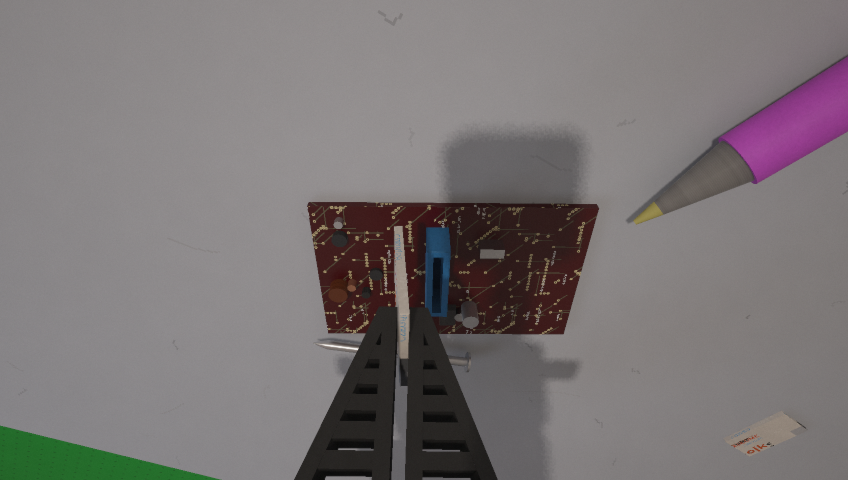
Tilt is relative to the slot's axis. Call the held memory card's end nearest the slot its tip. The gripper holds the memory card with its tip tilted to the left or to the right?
The tip is tilted to the left.
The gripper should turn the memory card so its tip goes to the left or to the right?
So the tip goes to the right.
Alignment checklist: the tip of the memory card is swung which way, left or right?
left
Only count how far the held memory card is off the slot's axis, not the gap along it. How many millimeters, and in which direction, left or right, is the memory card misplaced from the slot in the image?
12.0 mm, left
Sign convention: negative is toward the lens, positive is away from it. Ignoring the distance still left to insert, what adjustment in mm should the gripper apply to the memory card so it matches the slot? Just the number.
24.7
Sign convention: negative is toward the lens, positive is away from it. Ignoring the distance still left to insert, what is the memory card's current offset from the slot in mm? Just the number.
-24.7
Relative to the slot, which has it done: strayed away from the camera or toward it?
toward
